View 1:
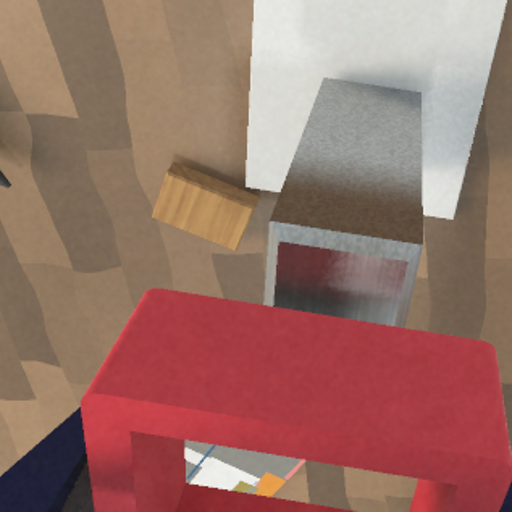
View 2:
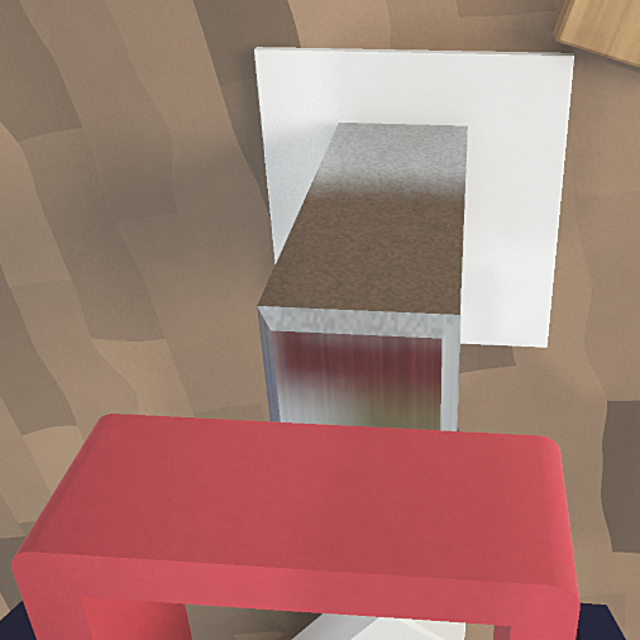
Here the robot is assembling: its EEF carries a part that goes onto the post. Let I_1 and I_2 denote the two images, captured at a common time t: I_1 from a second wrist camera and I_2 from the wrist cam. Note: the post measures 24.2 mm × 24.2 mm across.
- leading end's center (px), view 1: (305, 428)
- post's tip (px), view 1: (336, 300)
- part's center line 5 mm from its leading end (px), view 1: (298, 467)
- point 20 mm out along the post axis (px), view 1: (317, 408)
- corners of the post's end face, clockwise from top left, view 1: (278, 241), (408, 261), (388, 353), (270, 335)
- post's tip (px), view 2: (358, 401)
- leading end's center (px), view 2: (334, 579)
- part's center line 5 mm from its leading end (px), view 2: (325, 629)
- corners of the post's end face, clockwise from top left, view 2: (270, 330), (442, 338), (440, 465), (284, 456)
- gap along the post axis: 23.7 mm
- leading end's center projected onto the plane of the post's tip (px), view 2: (367, 406)
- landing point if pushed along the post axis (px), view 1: (330, 295)
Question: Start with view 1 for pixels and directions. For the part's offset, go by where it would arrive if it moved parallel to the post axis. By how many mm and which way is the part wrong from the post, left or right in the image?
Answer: 1.0 mm left
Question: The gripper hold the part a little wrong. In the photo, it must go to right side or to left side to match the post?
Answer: Right side
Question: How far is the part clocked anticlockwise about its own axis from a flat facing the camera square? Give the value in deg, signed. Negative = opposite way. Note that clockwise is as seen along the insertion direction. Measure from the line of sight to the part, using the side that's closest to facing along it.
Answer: +2
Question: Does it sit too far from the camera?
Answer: No.
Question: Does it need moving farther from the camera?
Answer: Yes.
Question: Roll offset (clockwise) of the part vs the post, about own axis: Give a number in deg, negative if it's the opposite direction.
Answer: 0
